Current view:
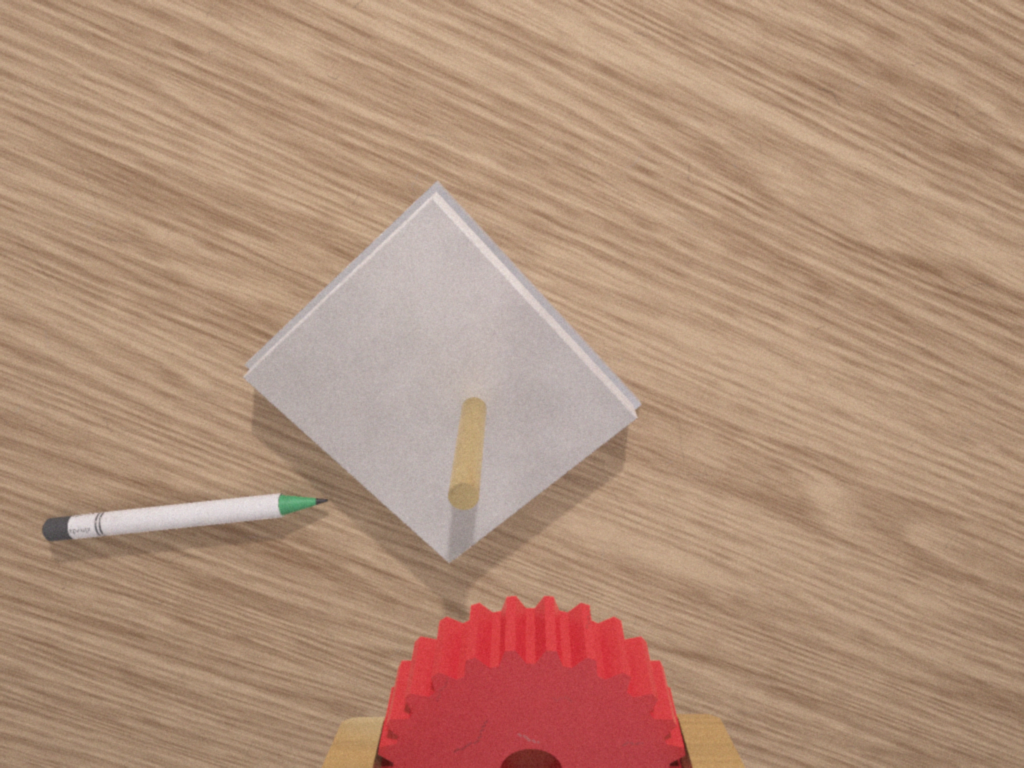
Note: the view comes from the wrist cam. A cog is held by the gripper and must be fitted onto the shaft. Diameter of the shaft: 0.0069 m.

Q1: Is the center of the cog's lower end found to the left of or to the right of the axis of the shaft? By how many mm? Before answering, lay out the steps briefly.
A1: Leading end at (530, 711), shaft at (463, 496)
Gap along the axis ≈ 61.2 mm
Pushed straight on, it lands at (526, 497)
Its miss has a component of 62.6 px to the right
Scale that way ≈ 4.58 px/mm
Offset = 62.6 / 4.58 = 13.7 mm
Answer: 13.7 mm right
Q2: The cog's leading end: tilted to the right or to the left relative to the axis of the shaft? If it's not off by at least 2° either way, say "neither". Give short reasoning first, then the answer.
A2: Leading end at (530, 711)
10 mm back along its center line: (531, 767)
If it were straight, that would be at (531, 767)
The difference has a component of 0.7 px to the left
At about 7.36 px/mm, that's 0.7 / 7.36 = 0.1 mm
Its rear end leans asin(0.1 / 10) = 1° that way, so its leading end points to the right
Answer: neither
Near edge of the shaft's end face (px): (464, 482)
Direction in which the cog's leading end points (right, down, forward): [0.01, -0.38, 0.93]
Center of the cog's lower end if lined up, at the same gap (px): (438, 709)
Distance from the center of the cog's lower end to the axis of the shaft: 13.7 mm
